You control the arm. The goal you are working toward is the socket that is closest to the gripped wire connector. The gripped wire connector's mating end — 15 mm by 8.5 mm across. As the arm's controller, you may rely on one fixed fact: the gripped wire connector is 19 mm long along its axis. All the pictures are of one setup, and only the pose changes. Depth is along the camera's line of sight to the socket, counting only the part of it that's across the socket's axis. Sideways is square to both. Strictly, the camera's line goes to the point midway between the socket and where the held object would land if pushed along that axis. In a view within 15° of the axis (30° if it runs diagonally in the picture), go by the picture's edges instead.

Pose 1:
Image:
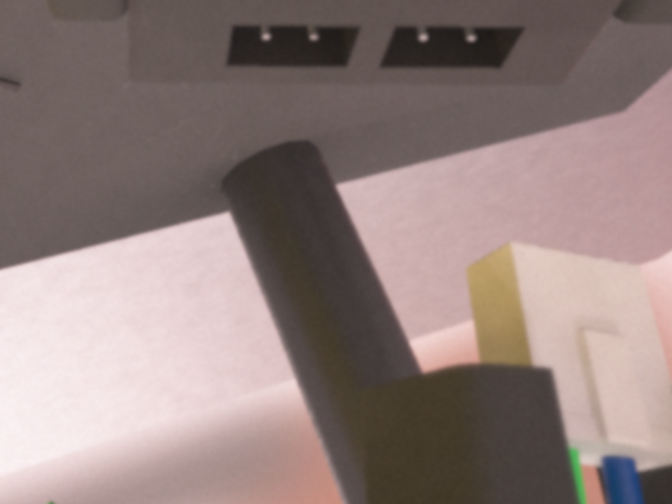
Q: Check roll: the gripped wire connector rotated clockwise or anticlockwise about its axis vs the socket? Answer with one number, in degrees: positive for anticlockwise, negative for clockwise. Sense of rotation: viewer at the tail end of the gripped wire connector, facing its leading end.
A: -14
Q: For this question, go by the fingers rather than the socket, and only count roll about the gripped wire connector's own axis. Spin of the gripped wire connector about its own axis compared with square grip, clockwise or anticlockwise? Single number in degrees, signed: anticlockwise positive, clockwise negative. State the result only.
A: 0

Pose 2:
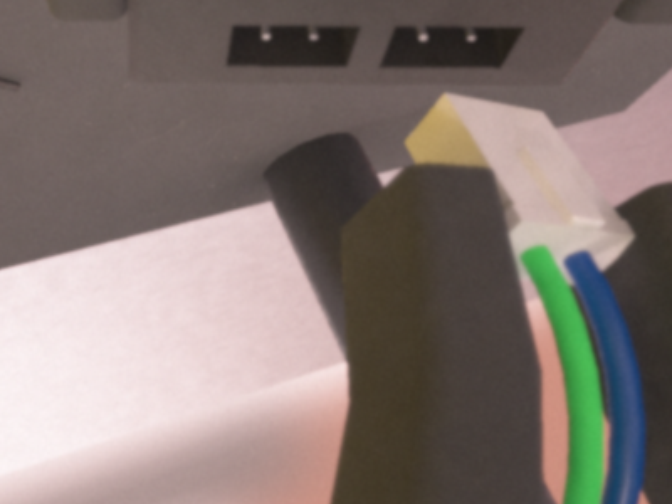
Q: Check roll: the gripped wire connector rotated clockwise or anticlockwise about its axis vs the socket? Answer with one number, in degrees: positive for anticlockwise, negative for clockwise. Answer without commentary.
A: -24
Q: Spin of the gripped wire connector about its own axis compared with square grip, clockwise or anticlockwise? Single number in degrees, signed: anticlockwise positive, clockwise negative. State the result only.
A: -13
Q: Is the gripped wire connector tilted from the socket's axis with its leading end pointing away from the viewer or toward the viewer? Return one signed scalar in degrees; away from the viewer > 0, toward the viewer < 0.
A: 7

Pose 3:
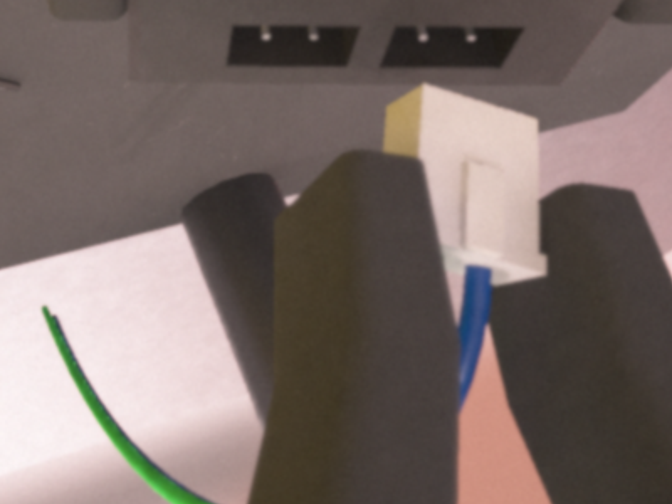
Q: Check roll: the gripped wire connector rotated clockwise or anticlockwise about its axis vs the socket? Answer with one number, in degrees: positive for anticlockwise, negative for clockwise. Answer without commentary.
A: -16
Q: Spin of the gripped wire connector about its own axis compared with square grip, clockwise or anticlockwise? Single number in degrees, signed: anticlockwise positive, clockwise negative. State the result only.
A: 1
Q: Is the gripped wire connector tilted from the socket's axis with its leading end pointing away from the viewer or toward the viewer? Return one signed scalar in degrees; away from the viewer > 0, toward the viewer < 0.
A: -4

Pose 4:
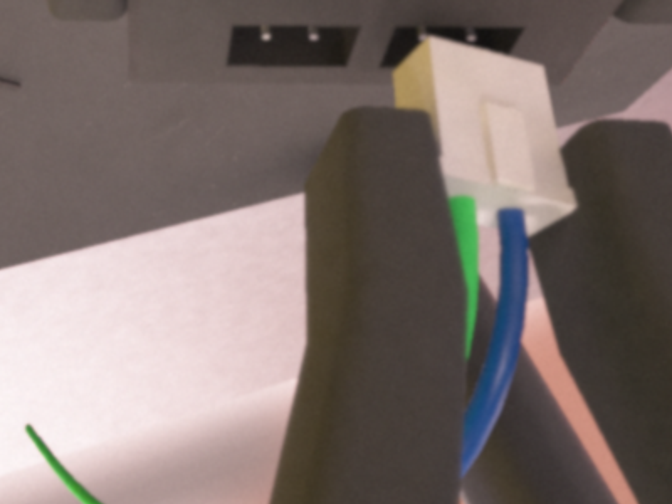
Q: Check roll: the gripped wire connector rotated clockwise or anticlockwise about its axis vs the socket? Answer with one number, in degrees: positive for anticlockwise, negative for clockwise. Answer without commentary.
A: -16
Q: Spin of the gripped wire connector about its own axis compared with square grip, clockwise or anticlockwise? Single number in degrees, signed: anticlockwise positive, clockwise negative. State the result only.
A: -11

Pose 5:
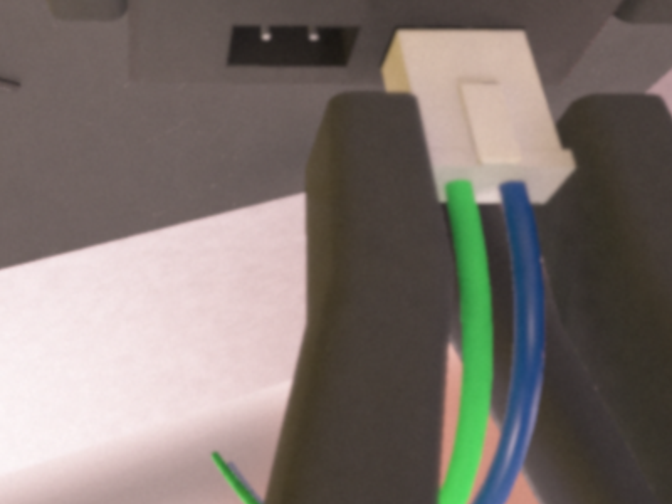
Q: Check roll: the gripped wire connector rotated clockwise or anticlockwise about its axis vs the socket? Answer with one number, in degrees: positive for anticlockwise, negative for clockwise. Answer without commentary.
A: 0
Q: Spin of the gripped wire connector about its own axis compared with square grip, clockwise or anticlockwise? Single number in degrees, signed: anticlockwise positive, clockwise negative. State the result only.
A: 0
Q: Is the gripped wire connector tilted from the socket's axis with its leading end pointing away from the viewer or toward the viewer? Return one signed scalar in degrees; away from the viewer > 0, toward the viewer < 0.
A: 0

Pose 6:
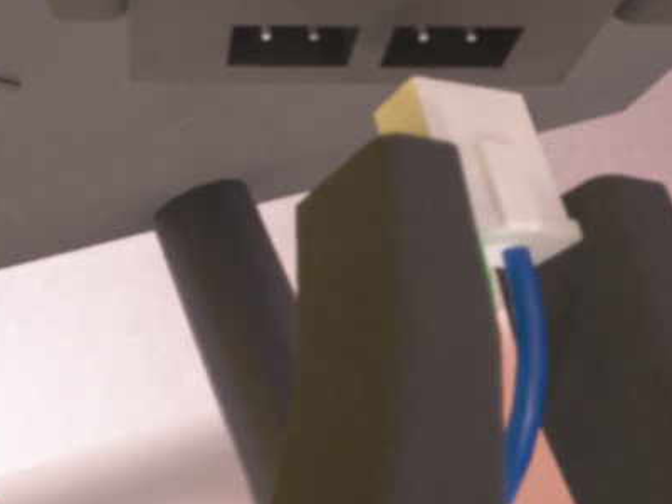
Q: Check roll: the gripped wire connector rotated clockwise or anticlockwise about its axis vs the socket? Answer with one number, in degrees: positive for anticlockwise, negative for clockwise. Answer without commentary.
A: -19
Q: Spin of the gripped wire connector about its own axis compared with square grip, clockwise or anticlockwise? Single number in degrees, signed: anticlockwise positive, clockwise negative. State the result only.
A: 0

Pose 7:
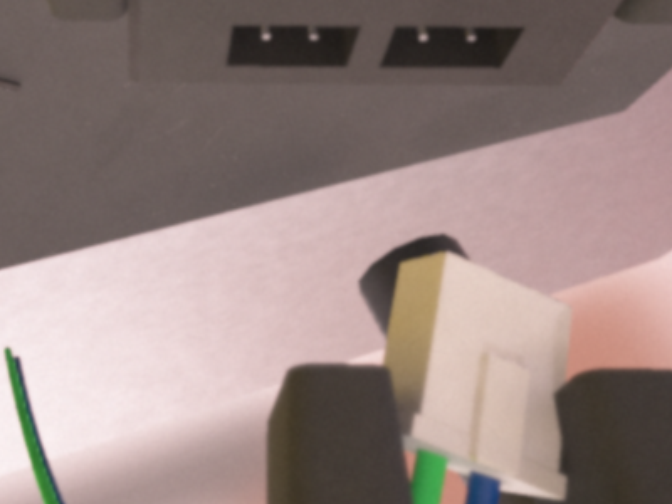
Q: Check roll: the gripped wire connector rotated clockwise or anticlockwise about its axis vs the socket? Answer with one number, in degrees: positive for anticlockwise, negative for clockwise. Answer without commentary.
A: -19
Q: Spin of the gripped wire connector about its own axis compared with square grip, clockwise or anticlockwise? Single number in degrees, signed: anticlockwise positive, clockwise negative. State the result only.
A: -18
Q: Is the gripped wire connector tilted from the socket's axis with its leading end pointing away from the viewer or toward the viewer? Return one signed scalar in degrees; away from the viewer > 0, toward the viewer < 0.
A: 0

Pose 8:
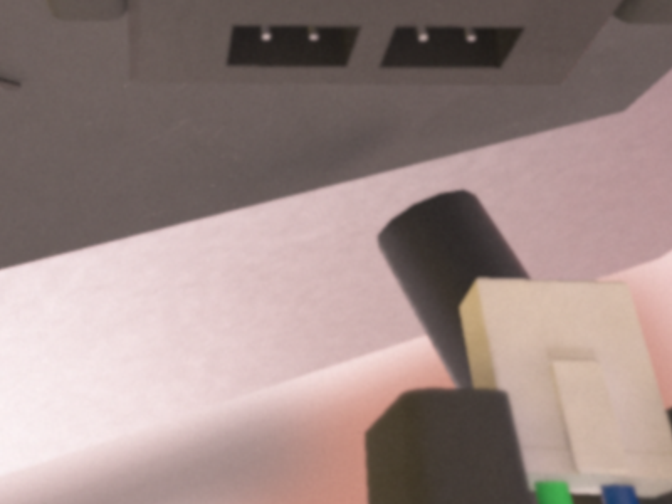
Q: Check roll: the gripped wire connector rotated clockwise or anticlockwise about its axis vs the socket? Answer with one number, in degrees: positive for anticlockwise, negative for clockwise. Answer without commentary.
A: 5
